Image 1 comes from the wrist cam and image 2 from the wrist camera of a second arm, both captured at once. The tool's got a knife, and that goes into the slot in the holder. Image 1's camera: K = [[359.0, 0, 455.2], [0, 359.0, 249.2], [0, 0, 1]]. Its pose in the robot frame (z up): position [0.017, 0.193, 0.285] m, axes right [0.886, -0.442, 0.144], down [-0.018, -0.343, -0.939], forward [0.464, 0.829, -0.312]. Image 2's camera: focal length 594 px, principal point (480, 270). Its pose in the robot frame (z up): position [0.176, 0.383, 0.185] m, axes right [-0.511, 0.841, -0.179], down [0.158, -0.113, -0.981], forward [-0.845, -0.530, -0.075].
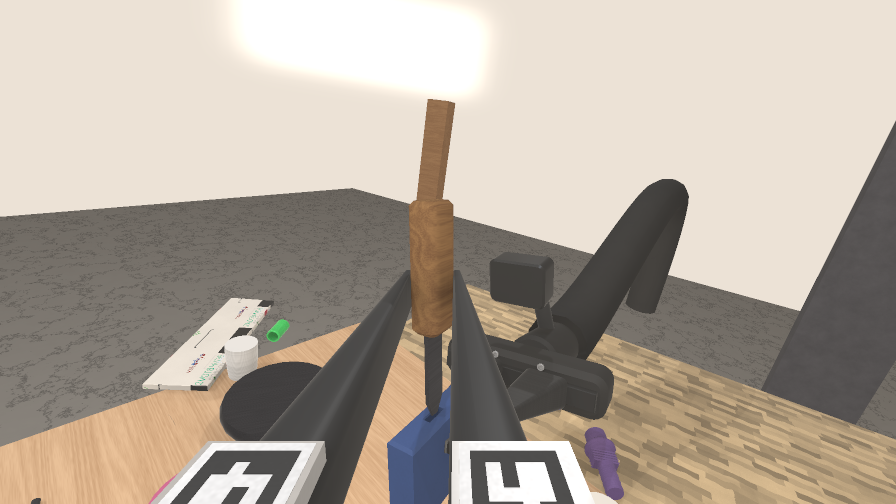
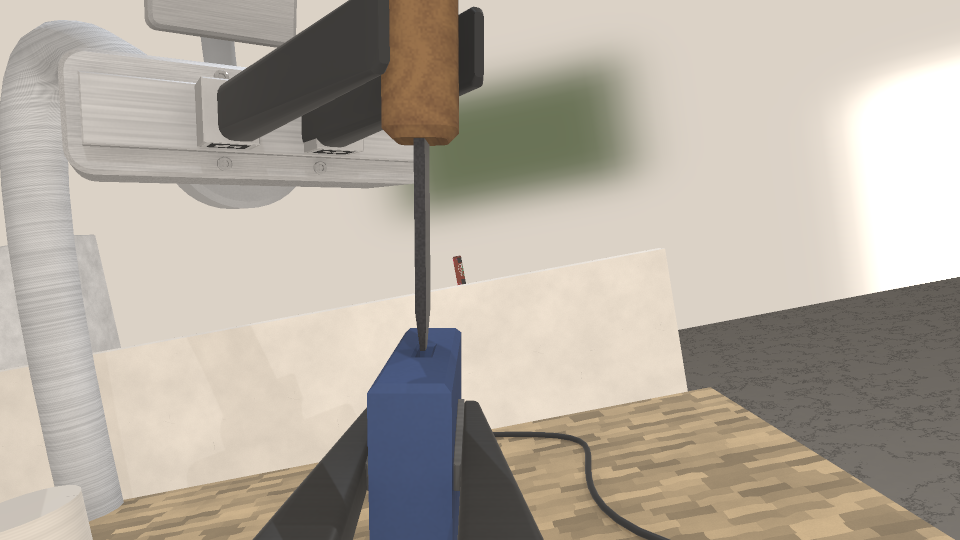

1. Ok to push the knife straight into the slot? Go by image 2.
Yes. It's lined up and straight, so slide it straight in.

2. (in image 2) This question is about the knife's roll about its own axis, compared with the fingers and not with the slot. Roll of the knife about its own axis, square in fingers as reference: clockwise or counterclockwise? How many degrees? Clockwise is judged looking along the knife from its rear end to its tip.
Clockwise, 32°

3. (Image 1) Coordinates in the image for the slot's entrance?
(434, 413)

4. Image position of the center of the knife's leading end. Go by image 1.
(434, 413)

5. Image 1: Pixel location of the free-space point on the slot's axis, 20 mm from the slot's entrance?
(433, 373)

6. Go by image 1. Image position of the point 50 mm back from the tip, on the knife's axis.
(432, 310)

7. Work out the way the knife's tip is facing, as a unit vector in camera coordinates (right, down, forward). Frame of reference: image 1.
[0.00, 0.98, 0.21]

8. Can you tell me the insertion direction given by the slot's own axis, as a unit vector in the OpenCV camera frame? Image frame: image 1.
[0.00, 0.98, 0.21]

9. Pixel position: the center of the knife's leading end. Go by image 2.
(423, 348)

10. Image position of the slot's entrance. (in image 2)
(424, 349)

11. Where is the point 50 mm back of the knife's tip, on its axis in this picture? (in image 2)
(421, 94)

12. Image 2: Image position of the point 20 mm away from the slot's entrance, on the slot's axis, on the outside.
(423, 250)

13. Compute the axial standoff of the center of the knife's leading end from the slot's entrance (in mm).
0 mm

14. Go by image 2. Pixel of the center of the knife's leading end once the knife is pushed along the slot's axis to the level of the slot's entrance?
(423, 349)

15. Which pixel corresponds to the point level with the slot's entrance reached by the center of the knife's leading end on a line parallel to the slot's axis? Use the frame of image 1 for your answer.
(434, 413)
